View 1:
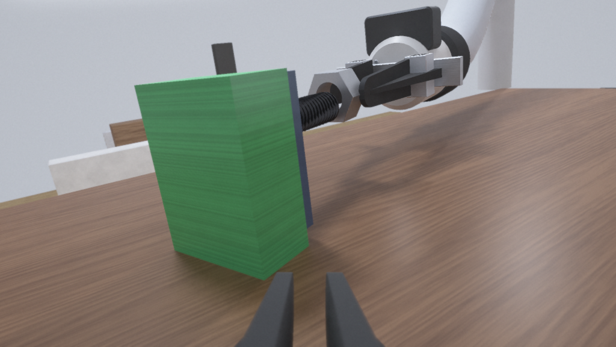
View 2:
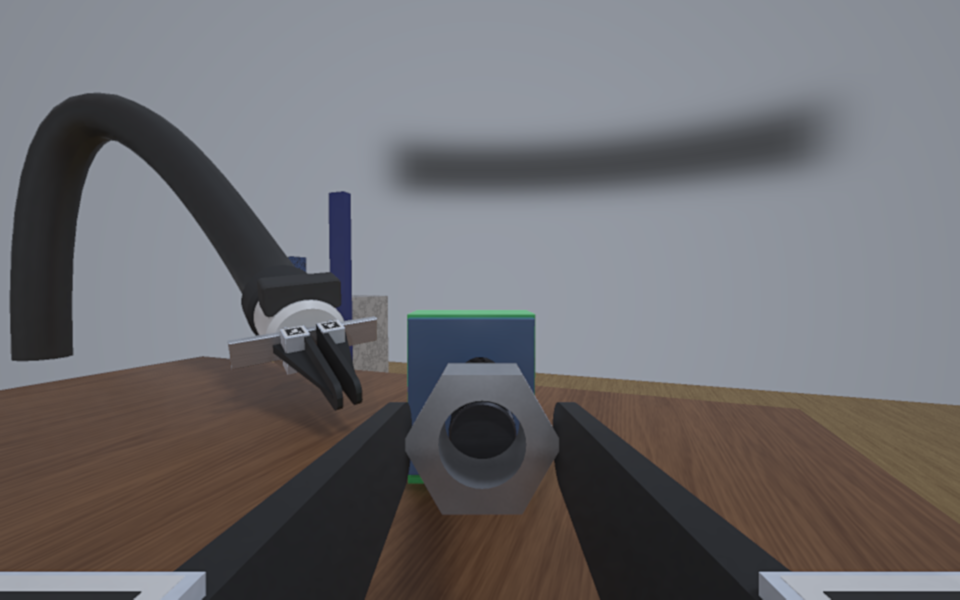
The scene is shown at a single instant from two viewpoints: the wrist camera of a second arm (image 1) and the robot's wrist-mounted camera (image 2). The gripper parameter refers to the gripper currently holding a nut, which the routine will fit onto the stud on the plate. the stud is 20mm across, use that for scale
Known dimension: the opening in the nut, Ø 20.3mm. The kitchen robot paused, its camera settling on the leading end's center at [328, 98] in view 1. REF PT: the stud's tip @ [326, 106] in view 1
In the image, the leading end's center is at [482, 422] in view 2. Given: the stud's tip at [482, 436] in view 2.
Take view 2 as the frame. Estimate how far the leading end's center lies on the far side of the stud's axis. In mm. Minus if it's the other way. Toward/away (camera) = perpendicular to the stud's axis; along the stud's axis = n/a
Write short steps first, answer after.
View 2: leading end at [482, 422], stud at [482, 436]
View 1: leading end at [328, 98], stud at [326, 106]
Let g be the gap along the axis, d the offset away from view 2's camera, and s the offset to the right in view 2
s ≈ 0.0 mm
In view 2 it looks -3.8 mm out along the axis: 0.36 g + 0.93 d = -3.8
In view 1 it looks 2.7 mm out along the axis: 0.56 g - 0.23 d - 0.8 s = 2.7
Solving: g = 2.7 mm, d = -5.1 mm
So: -5.1

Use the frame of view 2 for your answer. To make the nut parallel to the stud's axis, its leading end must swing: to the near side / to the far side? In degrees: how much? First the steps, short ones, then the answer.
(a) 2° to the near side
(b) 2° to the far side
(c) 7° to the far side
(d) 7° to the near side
If it were straight, the nut would be seen about 19° from end-on
It's seen about 17° from end-on
Its tail end leans 19 - 17 = 2° to the near side, so its leading end points to the far side
So: a
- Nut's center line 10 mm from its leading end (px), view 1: [336, 95]
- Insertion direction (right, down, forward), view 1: [-0.58, 0.31, -0.76]
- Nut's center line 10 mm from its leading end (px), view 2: [482, 434]
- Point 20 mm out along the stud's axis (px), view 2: [484, 469]
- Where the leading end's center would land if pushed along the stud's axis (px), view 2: [482, 418]
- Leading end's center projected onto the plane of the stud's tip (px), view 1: [326, 98]

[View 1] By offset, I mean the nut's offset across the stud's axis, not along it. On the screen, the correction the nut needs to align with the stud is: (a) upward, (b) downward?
(b) downward

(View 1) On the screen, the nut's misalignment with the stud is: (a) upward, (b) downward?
(a) upward

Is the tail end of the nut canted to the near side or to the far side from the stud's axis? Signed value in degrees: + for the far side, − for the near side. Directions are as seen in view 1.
-1

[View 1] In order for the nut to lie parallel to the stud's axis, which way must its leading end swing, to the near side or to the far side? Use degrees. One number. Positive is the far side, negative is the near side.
-1
